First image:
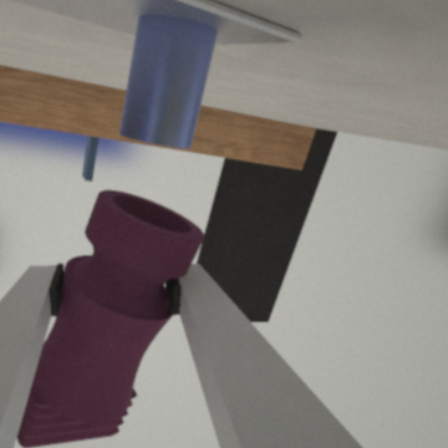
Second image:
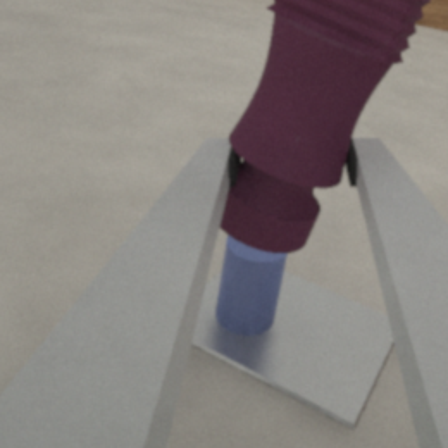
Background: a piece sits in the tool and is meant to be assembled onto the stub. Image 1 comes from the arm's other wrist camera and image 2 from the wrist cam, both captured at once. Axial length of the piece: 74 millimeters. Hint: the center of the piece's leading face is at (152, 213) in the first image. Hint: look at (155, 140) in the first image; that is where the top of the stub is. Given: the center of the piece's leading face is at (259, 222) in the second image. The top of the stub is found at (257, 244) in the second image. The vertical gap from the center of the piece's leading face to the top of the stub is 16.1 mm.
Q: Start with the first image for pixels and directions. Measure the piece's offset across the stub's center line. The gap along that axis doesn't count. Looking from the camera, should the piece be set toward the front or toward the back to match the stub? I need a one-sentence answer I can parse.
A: It should be set toward the back.
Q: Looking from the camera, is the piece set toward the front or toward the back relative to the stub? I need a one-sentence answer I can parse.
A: It is set toward the front.
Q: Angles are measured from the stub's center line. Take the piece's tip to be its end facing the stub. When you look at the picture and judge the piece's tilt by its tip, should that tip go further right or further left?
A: The tip should go further left.
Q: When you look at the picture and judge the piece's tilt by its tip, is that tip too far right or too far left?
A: The tip is too far right.
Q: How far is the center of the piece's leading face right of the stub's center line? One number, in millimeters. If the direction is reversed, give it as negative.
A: 3.1
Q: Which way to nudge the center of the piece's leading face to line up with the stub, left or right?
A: Left
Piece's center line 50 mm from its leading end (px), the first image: (87, 365)
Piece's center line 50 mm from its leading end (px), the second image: (326, 57)
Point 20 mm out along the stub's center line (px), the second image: (267, 187)
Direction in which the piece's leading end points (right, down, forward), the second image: [-0.36, 0.88, 0.32]
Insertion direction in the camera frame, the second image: [-0.18, 0.92, 0.35]
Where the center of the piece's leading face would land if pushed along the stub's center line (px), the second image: (250, 270)
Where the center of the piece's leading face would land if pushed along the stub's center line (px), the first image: (166, 148)
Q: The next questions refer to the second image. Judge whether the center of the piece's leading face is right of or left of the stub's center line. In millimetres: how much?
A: Left, 0.7 mm
